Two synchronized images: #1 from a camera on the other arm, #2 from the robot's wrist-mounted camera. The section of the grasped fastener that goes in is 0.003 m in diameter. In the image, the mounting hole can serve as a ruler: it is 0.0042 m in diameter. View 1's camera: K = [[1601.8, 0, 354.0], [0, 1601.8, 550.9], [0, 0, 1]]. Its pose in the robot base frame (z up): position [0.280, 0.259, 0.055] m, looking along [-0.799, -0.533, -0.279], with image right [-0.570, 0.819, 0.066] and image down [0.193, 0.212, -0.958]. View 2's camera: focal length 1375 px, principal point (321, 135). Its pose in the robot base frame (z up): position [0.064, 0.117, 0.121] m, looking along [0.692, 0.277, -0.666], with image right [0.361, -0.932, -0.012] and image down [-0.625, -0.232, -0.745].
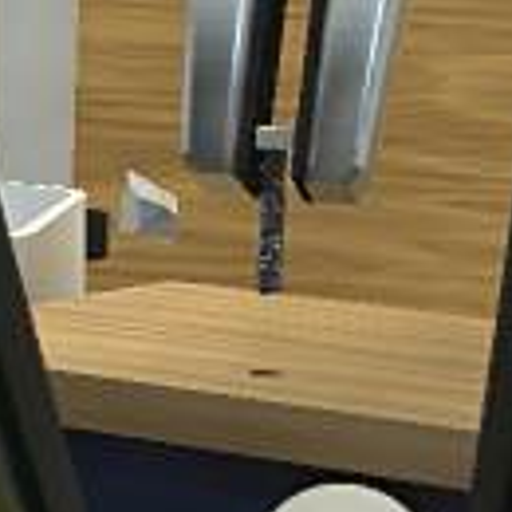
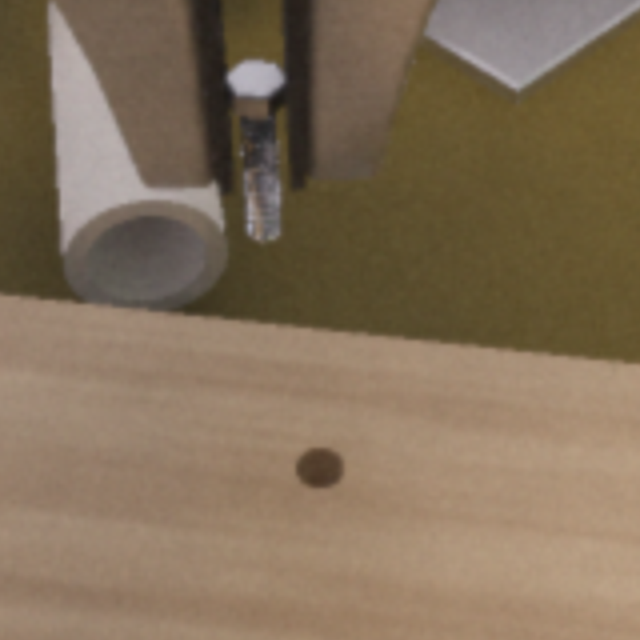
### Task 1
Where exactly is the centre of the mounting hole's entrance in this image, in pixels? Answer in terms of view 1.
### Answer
(265, 373)
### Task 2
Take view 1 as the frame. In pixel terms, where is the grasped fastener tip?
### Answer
(268, 293)
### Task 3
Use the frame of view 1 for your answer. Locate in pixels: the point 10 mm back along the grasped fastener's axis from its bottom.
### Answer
(273, 199)
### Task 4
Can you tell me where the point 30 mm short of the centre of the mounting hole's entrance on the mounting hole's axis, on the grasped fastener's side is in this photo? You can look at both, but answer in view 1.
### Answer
(278, 116)
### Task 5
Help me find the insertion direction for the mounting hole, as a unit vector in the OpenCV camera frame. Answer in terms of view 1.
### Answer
[-0.07, 0.96, 0.28]
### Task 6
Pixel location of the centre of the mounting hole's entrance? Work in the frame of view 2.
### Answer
(320, 467)
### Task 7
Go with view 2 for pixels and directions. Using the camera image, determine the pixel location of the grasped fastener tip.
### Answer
(264, 230)
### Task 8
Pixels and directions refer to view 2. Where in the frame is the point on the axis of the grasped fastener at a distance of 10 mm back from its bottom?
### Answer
(259, 147)
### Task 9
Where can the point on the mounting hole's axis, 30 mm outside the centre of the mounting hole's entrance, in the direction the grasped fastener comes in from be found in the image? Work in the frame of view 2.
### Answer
(314, 220)
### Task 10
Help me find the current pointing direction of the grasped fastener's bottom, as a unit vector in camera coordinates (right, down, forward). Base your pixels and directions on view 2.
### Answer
[0.01, 0.74, 0.67]
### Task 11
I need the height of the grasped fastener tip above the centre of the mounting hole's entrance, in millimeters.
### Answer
11.8
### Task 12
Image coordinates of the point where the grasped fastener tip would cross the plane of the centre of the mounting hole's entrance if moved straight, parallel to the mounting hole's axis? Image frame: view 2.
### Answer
(269, 317)
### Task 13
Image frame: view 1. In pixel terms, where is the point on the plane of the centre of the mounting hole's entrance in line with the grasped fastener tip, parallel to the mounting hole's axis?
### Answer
(263, 401)
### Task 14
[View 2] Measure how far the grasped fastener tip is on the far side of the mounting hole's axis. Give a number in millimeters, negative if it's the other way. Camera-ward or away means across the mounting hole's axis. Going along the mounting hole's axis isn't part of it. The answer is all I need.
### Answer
17.0
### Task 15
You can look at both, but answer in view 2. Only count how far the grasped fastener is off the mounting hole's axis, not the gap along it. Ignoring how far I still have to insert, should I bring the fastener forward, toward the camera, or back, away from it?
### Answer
I should bring it forward.
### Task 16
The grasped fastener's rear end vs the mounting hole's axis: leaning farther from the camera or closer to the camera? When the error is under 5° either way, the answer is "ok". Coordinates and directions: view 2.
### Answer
ok
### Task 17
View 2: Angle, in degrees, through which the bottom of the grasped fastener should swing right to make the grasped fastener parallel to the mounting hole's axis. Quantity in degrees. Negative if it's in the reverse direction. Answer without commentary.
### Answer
0
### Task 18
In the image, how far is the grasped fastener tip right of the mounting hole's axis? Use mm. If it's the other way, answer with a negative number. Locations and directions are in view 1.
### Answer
-0.1
